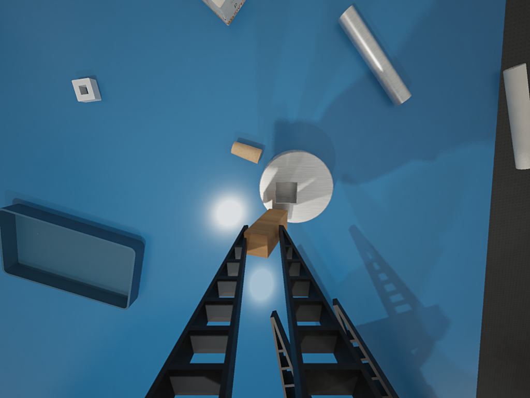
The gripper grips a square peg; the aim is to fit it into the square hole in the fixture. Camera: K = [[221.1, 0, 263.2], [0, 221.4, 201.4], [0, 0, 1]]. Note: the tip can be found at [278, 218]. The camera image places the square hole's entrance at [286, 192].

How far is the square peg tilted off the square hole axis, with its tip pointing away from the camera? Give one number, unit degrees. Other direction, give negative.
-1

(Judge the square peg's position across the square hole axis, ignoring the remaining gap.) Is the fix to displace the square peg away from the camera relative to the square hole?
No

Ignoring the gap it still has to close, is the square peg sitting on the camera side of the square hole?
No

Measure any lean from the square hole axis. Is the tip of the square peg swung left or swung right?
It's swung right.

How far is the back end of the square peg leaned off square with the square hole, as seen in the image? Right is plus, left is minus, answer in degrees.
-17°

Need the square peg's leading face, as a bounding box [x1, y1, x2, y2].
[269, 208, 287, 228]

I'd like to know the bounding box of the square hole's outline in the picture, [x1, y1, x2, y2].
[275, 182, 297, 203]

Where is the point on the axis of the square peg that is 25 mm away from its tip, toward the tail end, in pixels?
[269, 229]

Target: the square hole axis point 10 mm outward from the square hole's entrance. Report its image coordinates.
[286, 195]

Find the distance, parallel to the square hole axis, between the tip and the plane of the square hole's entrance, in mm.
Hard to tell when looking along the axis: about 0 to 18 mm. A side view would settle it.

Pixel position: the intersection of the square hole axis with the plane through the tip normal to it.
[286, 195]

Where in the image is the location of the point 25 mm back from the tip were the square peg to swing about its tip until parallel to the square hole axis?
[277, 229]

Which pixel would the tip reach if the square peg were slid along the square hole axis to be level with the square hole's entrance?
[278, 214]
